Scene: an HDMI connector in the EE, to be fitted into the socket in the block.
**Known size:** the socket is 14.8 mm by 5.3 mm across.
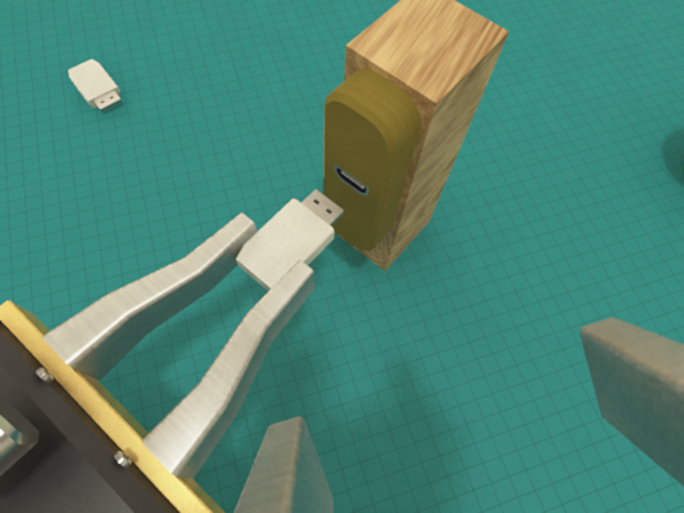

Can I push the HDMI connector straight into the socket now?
Yes. It's lined up and straight, so guide it straight in.
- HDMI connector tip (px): [329, 202]
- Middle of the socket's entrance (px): [351, 181]
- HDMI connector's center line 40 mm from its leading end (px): [255, 275]
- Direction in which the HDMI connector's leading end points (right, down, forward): [0.65, -0.68, 0.35]
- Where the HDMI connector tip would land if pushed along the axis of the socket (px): [351, 181]
